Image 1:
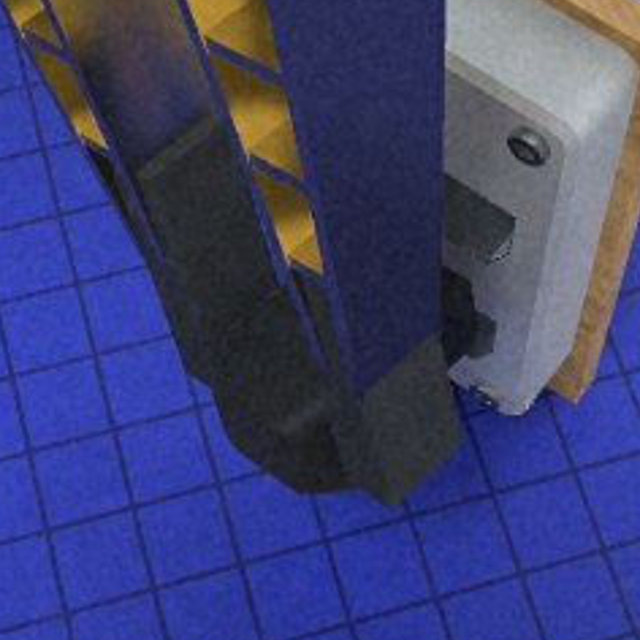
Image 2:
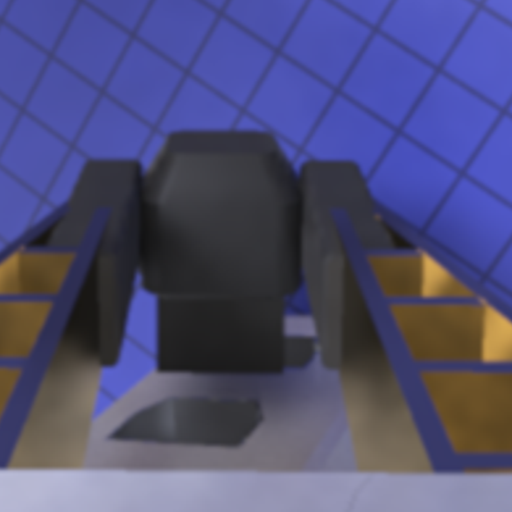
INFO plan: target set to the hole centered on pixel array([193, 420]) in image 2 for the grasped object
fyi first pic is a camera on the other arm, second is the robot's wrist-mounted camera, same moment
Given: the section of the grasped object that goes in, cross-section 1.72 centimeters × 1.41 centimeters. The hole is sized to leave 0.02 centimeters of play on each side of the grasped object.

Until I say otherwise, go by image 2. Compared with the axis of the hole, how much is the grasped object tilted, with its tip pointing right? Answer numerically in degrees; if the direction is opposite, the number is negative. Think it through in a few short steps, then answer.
Tip at (220, 351)
30 mm back along its center line: (221, 146)
If it were straight, that would be at (199, 142)
The difference has a component of 20.4 px right
At about 7.27 px/mm, that's 20.4 / 7.27 = 2.8 mm
Its back end leans asin(2.8 / 30) = 5° that way, so its tip points left
So: -5
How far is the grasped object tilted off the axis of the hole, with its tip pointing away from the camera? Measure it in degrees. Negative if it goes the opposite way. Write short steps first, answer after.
If it were straight, the grasped object would be seen about 72° from end-on
It's seen about 65° from end-on
Its back end leans 72 - 65 = 7° towards the camera, so its tip points away from the camera
So: 7
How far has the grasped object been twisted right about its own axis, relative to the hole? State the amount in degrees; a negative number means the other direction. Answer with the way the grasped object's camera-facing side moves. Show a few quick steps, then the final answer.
Across its tip, its midline runs from (159, 351) to (281, 352)
Matched to the hole, that would run from (164, 342) to (278, 361)
So it's rolled about 20° right
So: 20
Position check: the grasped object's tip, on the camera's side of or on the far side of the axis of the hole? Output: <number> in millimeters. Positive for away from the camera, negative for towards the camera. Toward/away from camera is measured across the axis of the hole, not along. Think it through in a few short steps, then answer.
Image 2: tip at (220, 351), hole at (193, 420)
Image 1: tip at (430, 290), hole at (449, 208)
Let g be the gap along the axis, d the offset away from image 2's camera, and s the offset to the right in image 2
s ≈ 4.6 mm
In image 2 it looks 8.8 mm out along the axis: 0.93 g + 0.36 d - 0.01 s = 8.8
In image 1 it looks 4.7 mm across the axis (right is positive): 0.63 d - 0.78 s = 4.7
Solving: g = 4.4 mm, d = 13.2 mm
So: 13.2
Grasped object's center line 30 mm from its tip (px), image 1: (262, 437)
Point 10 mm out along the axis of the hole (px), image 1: (402, 266)
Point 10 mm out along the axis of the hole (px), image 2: (185, 345)
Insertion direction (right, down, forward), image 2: [0.10, 0.99, 0.08]
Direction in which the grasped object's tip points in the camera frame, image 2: [0.00, 0.98, 0.20]
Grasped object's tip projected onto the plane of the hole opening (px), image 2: (223, 382)
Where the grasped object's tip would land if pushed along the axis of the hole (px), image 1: (450, 266)
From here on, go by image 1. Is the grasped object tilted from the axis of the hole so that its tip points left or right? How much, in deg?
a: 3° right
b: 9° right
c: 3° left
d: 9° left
b
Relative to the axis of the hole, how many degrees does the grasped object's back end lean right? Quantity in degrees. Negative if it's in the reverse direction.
-9
